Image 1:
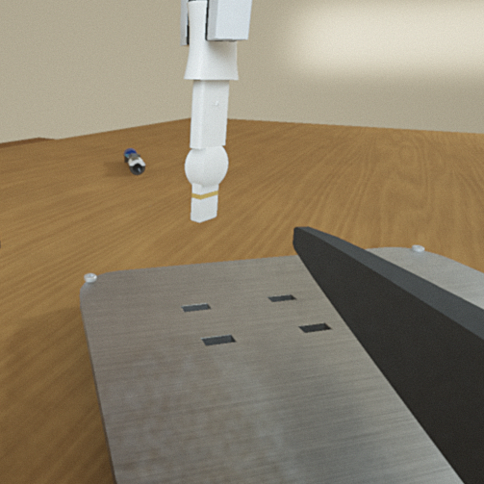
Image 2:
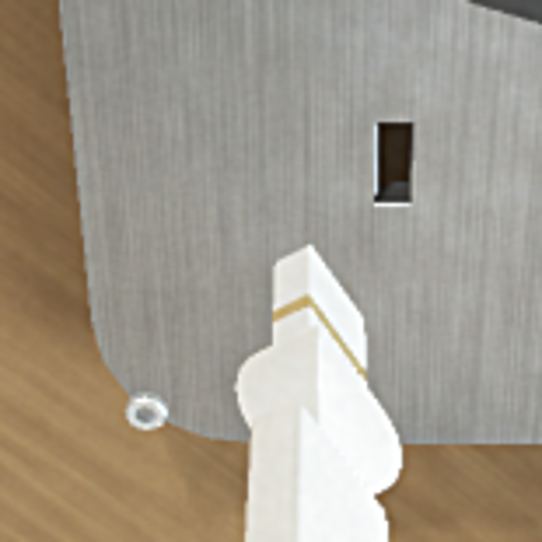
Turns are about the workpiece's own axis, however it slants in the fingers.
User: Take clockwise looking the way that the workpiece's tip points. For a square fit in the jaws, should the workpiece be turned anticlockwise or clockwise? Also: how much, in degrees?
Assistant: 31° clockwise
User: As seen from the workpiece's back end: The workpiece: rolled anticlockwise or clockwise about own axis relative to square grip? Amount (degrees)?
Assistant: 31° anticlockwise
